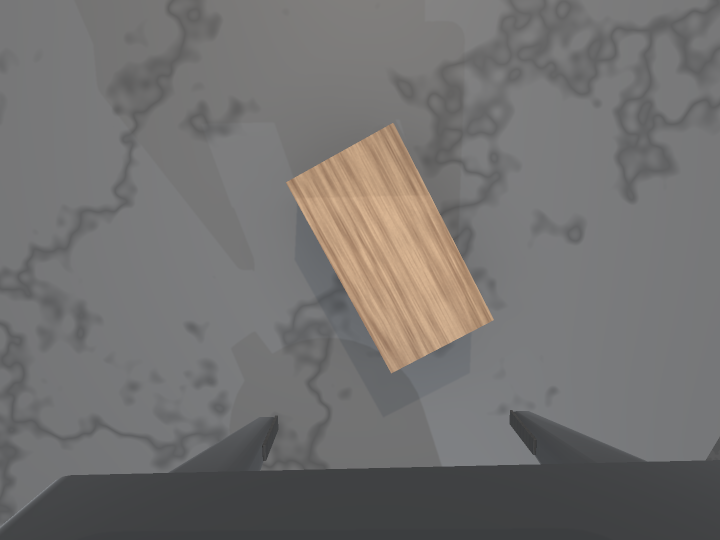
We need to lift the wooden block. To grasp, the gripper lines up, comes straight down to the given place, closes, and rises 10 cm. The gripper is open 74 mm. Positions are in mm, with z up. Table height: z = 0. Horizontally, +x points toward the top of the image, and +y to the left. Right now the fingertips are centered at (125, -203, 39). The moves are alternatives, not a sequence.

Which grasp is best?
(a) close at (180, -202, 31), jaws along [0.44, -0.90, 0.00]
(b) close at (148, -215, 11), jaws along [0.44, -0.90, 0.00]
(b)
